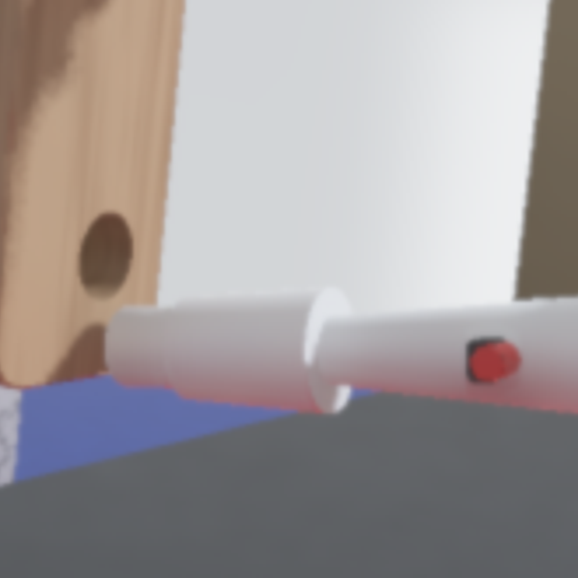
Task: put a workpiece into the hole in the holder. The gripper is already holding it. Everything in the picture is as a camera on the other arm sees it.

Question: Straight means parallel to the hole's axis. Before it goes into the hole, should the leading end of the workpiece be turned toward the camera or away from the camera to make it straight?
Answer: away
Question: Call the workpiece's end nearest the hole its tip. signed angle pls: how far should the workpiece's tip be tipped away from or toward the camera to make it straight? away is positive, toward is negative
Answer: +2°
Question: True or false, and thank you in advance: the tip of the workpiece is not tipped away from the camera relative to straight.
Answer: True
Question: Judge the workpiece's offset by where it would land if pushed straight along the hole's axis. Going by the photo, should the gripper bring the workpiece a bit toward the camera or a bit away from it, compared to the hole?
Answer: A bit toward the camera, 1.7 mm.
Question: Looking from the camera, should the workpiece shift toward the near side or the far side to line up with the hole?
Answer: Near side
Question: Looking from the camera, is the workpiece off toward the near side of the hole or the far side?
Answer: Far side
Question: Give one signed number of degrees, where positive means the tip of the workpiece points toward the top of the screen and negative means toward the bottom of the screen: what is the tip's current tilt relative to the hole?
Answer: -9
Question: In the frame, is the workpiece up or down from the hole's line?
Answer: It's down from the line in the frame.
